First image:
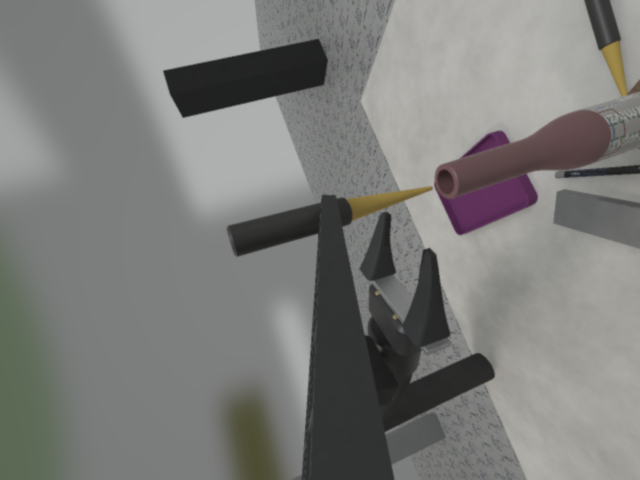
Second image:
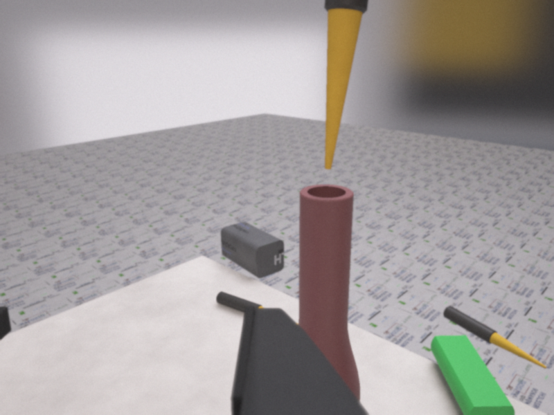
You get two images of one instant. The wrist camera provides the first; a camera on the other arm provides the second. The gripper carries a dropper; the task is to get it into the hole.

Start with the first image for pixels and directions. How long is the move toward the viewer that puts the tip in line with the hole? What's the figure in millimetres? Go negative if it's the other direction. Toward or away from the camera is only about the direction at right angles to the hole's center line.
0.3

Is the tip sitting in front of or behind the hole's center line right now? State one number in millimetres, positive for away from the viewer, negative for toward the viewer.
0.3

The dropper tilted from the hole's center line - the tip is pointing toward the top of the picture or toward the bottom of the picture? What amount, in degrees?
down, 2°

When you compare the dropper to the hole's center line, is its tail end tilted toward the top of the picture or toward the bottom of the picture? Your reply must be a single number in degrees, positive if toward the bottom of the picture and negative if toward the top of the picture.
-2

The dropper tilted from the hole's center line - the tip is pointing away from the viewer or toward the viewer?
away
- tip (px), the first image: [431, 188]
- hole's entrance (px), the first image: [445, 181]
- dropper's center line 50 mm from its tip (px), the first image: [350, 209]
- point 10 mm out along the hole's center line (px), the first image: [429, 187]
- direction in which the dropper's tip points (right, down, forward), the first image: [0.91, -0.27, 0.31]
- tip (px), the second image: [327, 169]
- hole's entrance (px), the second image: [326, 191]
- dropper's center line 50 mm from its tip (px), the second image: [344, 19]
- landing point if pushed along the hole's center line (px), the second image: [327, 192]
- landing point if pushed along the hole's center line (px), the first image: [445, 183]

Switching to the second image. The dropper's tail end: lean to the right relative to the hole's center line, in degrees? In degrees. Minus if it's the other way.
5

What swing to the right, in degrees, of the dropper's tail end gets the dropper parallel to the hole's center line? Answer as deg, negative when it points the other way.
-5
